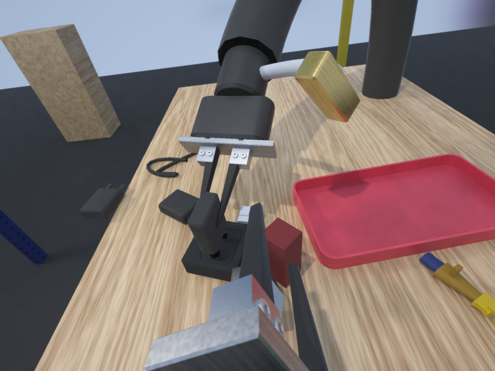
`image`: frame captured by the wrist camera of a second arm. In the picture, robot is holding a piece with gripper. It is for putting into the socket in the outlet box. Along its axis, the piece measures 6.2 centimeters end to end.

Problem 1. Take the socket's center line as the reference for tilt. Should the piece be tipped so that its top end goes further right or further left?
right

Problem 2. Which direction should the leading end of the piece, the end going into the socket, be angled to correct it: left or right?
left

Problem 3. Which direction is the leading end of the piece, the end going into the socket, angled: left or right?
right

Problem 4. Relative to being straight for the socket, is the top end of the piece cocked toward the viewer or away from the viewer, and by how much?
Toward the viewer, 5°

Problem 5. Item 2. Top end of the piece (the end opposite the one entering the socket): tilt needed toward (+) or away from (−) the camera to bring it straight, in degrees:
-5°

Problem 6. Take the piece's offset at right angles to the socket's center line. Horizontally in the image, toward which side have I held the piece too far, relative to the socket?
The left.

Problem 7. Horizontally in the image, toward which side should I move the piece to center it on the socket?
The right.
